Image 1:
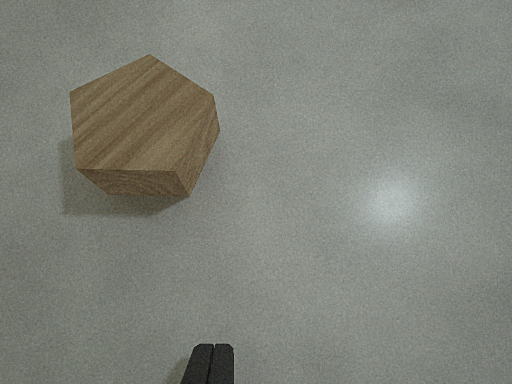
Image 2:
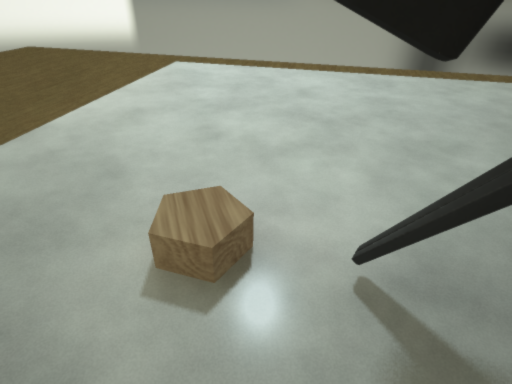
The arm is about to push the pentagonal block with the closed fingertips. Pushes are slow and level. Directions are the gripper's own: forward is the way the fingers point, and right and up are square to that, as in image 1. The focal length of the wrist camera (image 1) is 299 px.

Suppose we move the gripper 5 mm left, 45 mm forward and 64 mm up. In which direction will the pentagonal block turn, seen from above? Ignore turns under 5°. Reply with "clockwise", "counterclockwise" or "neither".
counterclockwise
